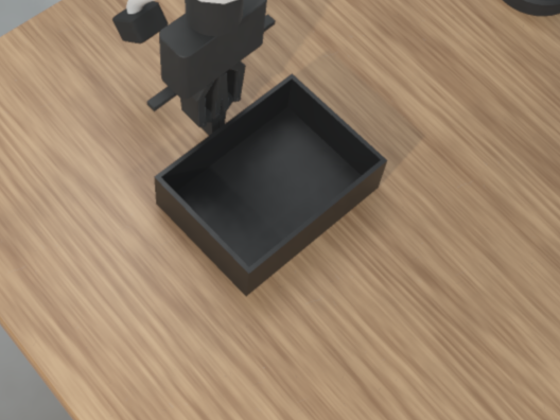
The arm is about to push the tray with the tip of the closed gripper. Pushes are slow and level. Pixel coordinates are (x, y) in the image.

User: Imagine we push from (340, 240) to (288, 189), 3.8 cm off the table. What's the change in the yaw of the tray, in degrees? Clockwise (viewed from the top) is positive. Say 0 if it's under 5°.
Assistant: 0
